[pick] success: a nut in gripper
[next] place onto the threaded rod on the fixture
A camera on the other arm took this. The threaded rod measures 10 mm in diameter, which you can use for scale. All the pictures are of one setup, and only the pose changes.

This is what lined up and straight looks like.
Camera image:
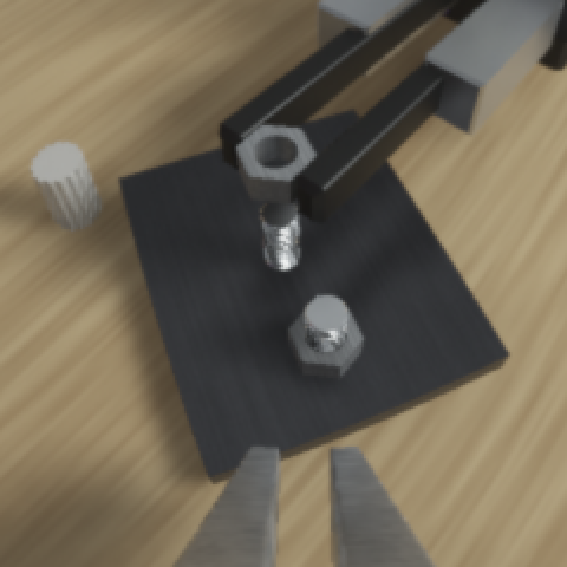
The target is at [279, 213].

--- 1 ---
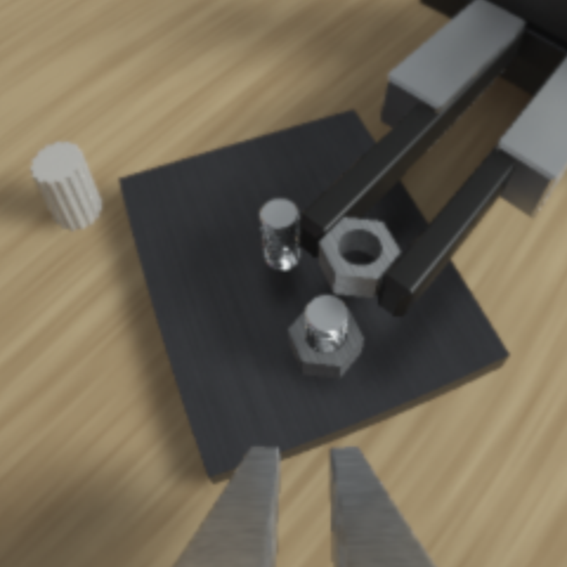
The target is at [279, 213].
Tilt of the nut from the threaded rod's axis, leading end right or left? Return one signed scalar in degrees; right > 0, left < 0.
-1

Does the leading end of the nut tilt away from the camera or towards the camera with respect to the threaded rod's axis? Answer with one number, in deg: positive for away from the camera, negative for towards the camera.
-2

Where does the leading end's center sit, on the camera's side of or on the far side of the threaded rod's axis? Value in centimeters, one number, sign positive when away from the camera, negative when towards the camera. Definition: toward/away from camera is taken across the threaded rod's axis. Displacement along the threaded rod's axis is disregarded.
-1.63

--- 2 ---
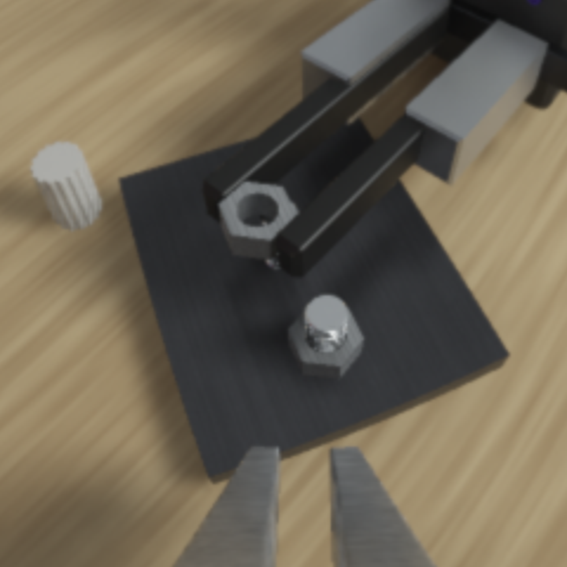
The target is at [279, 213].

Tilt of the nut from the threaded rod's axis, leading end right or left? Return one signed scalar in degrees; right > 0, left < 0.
-2

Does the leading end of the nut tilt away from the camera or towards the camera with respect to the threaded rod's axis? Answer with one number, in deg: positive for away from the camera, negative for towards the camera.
-1

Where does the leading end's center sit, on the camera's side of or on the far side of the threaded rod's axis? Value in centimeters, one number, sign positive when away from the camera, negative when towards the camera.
-0.66
